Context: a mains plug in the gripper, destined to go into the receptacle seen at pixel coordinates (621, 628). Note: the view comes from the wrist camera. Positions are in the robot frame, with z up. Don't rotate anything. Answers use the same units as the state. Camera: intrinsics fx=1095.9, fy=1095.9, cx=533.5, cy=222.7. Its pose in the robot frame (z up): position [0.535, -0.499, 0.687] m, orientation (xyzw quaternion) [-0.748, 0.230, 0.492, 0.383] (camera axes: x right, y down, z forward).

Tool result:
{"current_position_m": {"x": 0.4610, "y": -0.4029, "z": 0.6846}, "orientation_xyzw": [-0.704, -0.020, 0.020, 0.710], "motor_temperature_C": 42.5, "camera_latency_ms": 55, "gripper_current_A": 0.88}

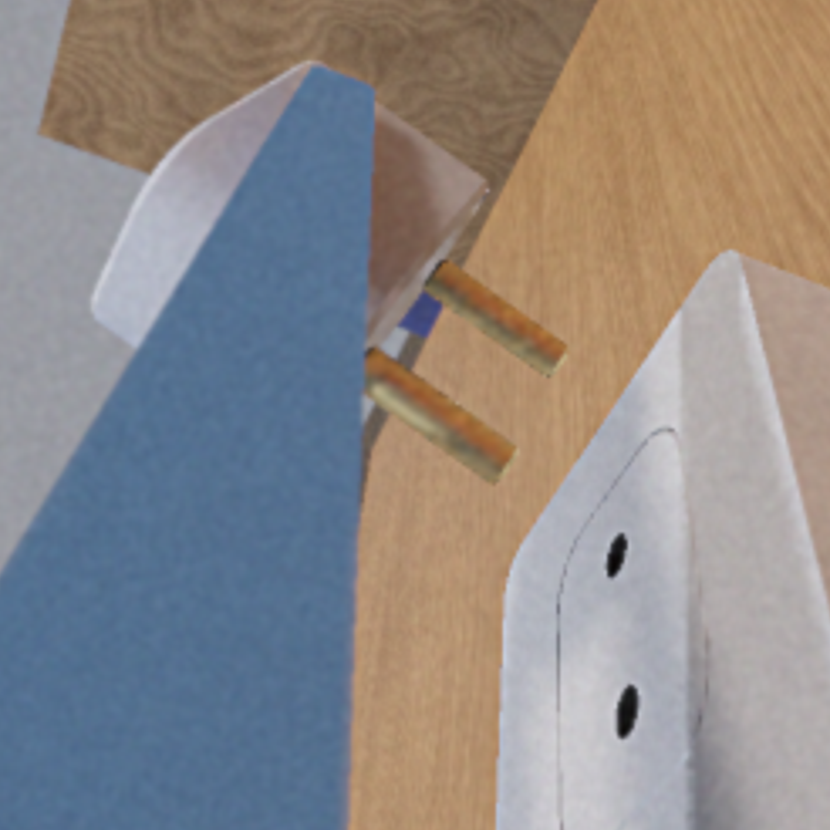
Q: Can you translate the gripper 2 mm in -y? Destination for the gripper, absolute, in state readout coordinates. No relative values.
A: {"x": 0.4610, "y": -0.4049, "z": 0.6846}
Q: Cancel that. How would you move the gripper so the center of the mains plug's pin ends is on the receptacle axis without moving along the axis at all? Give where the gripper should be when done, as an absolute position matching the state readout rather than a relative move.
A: {"x": 0.4460, "y": -0.4141, "z": 0.6846}
